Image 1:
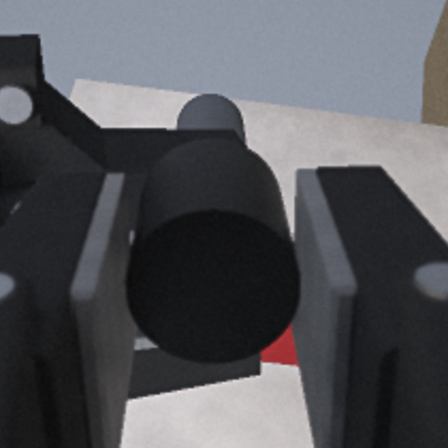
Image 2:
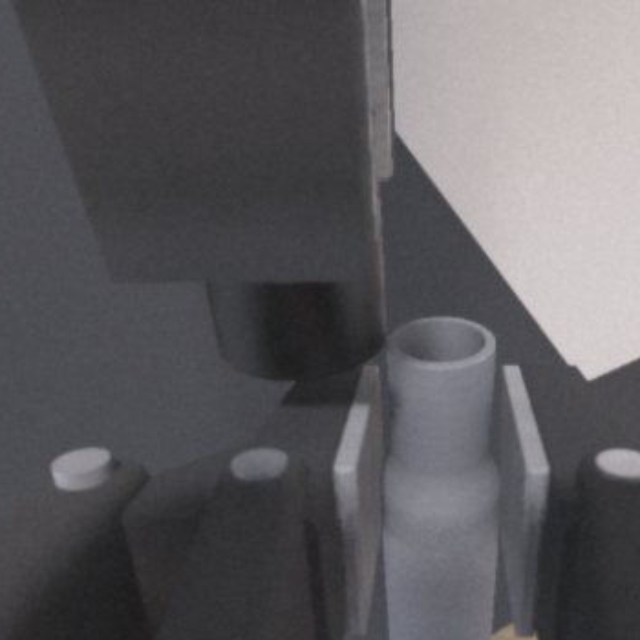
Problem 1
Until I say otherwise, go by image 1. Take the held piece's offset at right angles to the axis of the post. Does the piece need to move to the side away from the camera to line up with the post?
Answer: Yes
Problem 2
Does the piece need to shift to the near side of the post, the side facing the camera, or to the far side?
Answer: far
